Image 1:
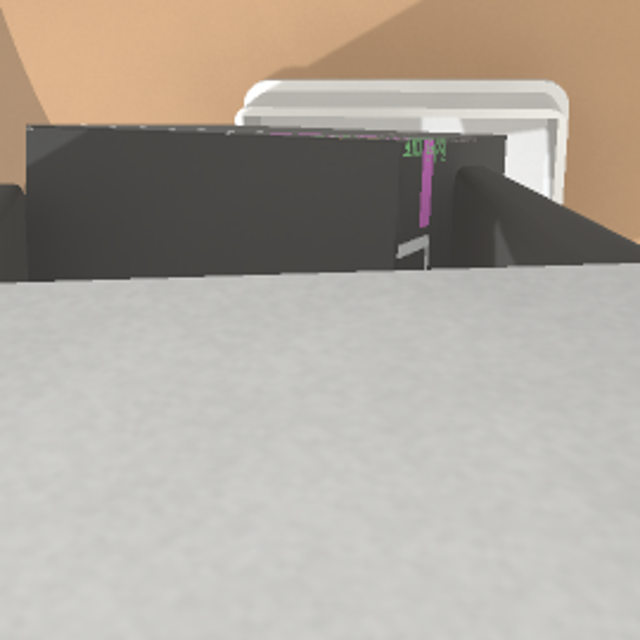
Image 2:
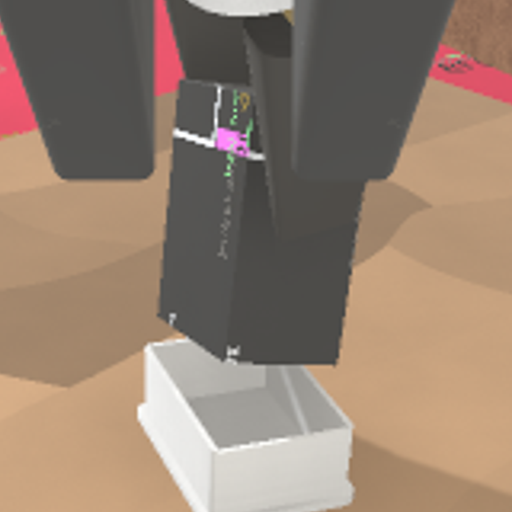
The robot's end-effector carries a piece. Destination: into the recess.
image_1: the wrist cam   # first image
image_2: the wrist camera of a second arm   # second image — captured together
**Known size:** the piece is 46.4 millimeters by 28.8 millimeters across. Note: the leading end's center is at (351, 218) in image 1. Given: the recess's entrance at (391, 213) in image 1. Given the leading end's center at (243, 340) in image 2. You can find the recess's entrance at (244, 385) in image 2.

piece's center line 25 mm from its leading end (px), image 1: (294, 233)
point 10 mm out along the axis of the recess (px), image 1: (387, 230)
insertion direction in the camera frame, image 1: [0.28, -0.27, 0.92]
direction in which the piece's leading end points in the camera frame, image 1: [0.49, -0.08, 0.87]
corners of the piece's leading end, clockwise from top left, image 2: (157, 317), (259, 320), (337, 365), (224, 363)
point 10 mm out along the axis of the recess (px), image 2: (246, 348)
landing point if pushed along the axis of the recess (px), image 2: (241, 373)
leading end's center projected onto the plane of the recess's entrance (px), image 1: (356, 204)
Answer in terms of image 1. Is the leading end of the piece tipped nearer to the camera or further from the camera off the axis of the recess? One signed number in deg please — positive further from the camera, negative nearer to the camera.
6
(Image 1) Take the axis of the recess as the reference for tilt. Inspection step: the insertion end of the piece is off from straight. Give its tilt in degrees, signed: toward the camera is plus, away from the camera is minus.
-6°
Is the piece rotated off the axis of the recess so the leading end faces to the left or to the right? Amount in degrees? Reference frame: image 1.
15 deg right
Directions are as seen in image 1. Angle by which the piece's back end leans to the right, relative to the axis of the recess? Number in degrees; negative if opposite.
-15
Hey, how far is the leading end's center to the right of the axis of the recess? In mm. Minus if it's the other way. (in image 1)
-5.9
